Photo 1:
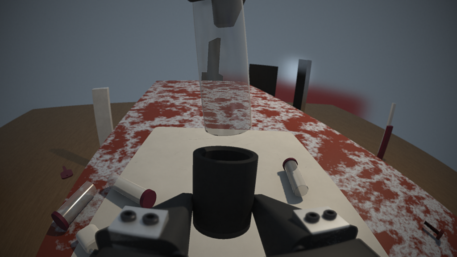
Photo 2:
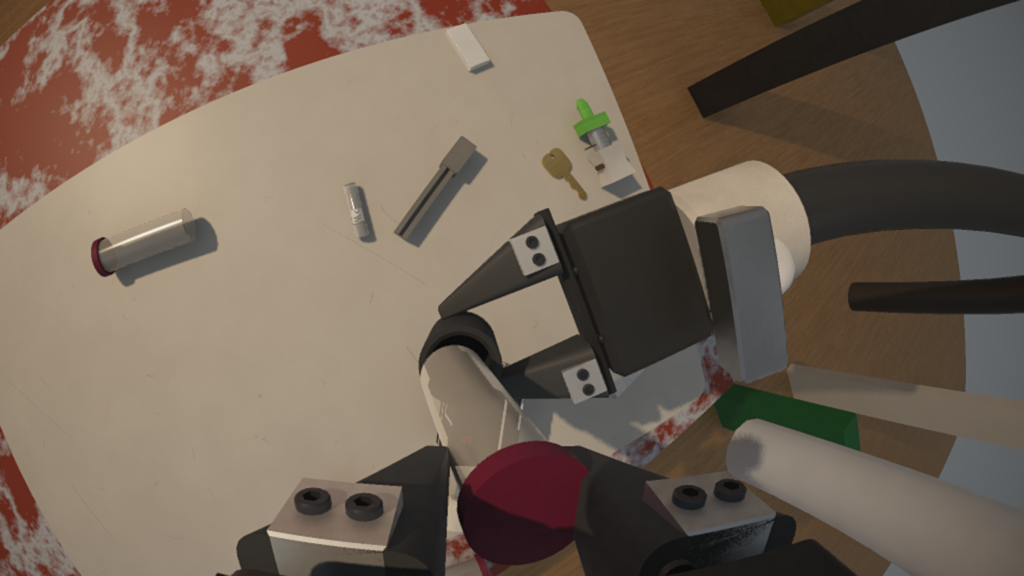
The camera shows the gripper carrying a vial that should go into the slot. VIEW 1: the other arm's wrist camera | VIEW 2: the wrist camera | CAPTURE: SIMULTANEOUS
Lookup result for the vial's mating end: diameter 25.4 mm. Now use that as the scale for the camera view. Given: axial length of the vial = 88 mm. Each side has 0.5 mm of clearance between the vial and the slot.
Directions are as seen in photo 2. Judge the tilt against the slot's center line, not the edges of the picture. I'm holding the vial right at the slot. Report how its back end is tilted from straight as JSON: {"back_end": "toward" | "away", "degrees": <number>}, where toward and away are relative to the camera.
{"back_end": "away", "degrees": 3.3}

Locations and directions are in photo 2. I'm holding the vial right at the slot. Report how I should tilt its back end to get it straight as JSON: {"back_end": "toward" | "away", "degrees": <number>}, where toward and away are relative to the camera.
{"back_end": "toward", "degrees": 3.3}

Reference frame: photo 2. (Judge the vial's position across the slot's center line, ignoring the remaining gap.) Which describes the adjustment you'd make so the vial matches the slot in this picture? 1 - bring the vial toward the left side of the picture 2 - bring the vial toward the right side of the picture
2

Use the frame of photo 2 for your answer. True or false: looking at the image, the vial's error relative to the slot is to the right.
False

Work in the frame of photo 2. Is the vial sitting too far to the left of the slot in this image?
Yes

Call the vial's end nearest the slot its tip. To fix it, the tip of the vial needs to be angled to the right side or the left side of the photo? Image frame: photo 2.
It needs to be angled to the right side.

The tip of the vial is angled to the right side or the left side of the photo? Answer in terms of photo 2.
It is angled to the left side.
